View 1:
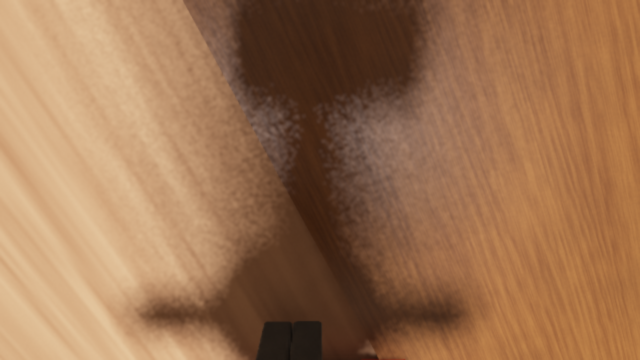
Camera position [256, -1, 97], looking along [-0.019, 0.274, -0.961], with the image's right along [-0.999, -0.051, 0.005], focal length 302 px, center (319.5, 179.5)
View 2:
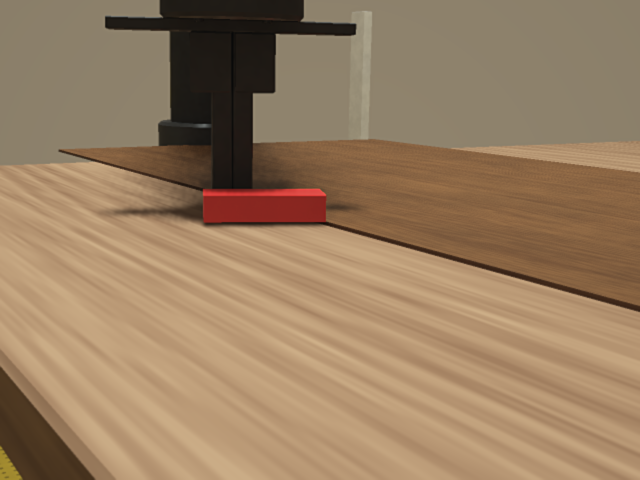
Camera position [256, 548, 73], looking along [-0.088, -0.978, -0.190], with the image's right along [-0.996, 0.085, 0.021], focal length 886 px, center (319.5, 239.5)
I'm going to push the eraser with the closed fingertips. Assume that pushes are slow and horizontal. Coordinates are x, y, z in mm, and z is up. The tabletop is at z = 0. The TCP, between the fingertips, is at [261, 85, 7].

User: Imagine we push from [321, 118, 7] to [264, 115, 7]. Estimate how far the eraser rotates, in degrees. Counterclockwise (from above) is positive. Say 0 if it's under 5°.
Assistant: 0
